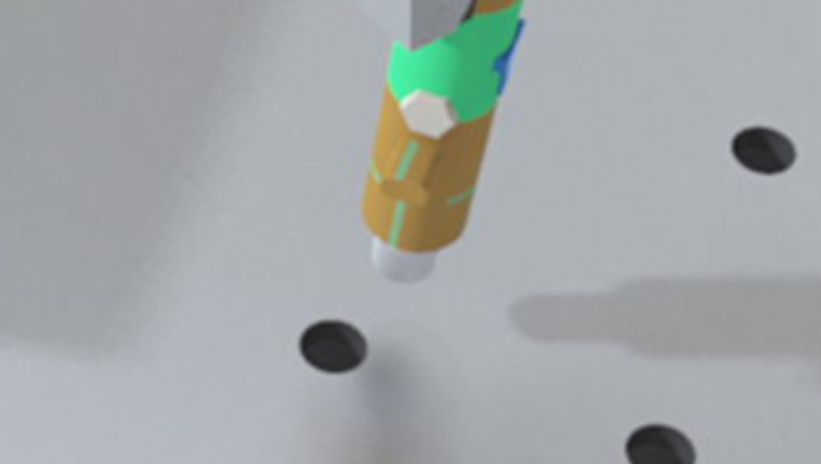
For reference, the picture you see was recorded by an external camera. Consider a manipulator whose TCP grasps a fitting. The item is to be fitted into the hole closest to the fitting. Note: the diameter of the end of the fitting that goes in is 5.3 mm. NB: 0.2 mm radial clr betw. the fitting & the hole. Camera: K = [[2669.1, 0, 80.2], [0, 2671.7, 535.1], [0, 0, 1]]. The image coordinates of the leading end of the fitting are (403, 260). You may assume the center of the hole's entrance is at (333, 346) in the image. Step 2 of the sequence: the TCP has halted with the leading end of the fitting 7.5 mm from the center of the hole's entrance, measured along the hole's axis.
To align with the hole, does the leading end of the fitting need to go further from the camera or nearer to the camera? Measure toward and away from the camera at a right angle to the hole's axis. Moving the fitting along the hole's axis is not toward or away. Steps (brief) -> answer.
Leading end at (403, 260), hole at (333, 346)
Gap along the axis ≈ 7.5 mm
Pushed straight in, it lands at (392, 317)
Its miss has a component of 38.1 px further from the camera
Scale that way ≈ 9.3 px/mm
Offset = 38.1 / 9.3 = 4.1 mm
Answer: Nearer
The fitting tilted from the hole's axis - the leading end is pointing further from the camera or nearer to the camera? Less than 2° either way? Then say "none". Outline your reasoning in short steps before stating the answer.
If it were straight, the fitting would be seen about 41° from end-on
It's seen about 42° from end-on
Its top leans 42 - 41 = 1° further from the camera, so its leading end points nearer to the camera
Answer: none
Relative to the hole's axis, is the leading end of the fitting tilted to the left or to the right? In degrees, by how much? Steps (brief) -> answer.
Leading end at (403, 260)
20 mm back along its center line: (443, 85)
If it were straight, that would be at (435, 89)
The difference has a component of 6.5 px to the right
At about 13.26 px/mm, that's 6.5 / 13.26 = 0.5 mm
Its top leans asin(0.5 / 20) = 1° that way, so its leading end points to the left
Answer: Left, 1°
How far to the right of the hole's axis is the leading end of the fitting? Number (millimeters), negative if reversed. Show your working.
Leading end at (403, 260), hole at (333, 346)
Gap along the axis ≈ 7.5 mm
Pushed straight in, it lands at (392, 317)
Its miss has a component of 53.1 px to the right
Scale that way ≈ 11.96 px/mm
Offset = 53.1 / 11.96 = 4.4 mm
Answer: 4.4
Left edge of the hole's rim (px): (300, 340)
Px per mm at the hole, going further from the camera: 9.4
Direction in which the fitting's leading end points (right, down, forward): [-0.05, 0.58, 0.82]
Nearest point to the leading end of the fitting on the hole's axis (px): (342, 289)
